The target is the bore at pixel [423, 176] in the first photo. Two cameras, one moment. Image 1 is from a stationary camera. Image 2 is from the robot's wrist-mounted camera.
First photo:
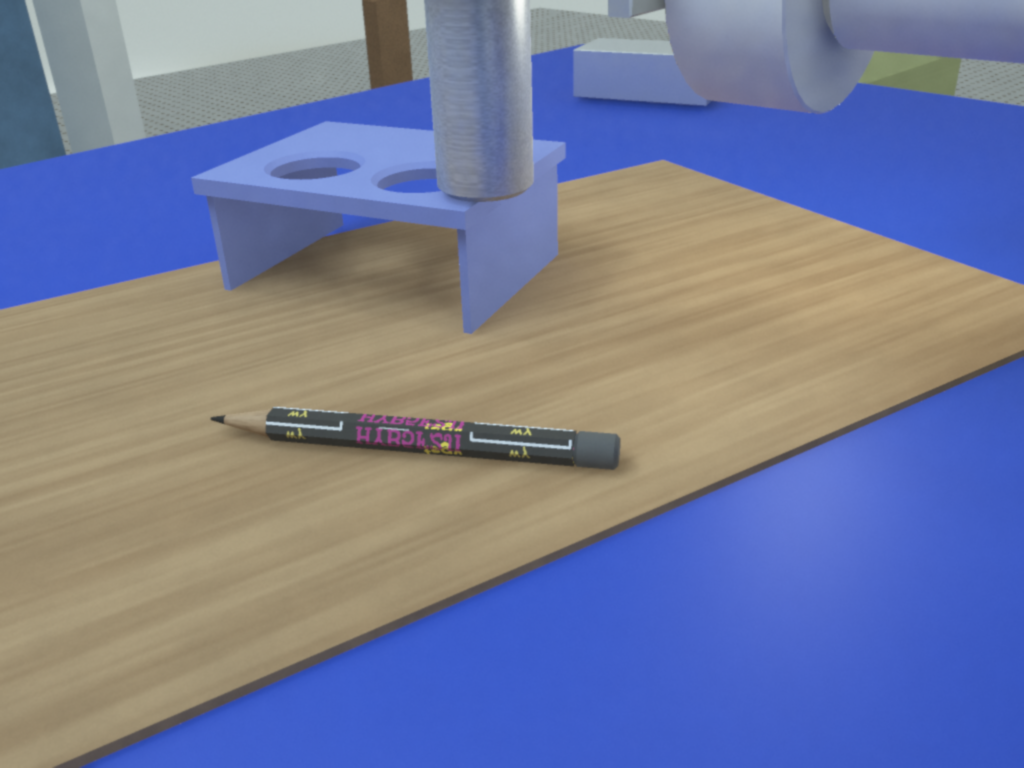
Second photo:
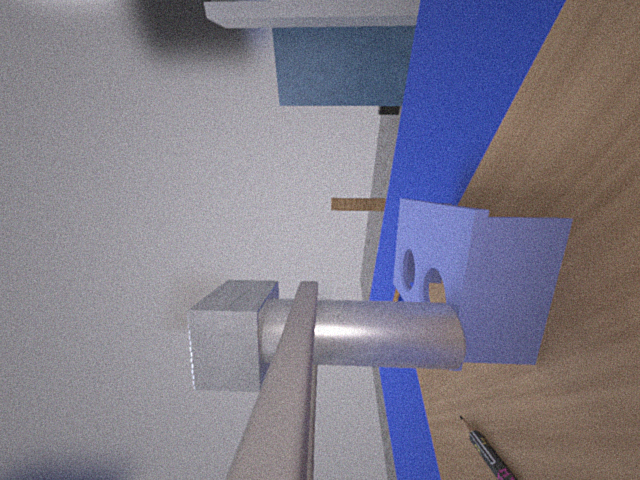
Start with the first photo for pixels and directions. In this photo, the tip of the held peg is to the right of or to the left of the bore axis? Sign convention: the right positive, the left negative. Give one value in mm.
20.3

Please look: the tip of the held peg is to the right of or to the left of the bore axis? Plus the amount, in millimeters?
Right, 20.3 mm

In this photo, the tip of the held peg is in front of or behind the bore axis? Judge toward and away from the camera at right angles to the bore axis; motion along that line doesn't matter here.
In front

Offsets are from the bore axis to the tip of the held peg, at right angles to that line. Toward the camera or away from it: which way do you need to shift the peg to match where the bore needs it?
Away

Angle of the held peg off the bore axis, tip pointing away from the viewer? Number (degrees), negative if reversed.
0.0

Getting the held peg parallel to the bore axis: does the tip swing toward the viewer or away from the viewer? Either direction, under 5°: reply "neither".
neither

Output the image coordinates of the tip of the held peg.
(485, 188)

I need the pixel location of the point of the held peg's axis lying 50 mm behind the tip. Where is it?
(478, 25)

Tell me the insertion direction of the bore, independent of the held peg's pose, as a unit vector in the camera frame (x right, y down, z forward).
[0.04, 0.87, 0.49]

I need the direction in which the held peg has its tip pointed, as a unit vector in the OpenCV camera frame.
[0.04, 0.87, 0.49]

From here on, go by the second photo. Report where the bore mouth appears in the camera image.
(430, 294)

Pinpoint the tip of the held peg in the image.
(450, 334)

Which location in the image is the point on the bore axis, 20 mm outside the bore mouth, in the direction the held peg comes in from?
(398, 293)

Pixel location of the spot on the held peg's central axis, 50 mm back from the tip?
(351, 331)

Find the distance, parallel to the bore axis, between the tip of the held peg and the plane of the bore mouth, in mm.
1.2 mm

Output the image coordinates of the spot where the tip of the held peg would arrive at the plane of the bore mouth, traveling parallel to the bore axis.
(452, 334)

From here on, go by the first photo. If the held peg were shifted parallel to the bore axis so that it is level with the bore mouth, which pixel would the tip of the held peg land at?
(485, 191)

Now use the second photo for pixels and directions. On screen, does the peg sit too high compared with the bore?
No

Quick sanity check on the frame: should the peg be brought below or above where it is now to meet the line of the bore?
Above
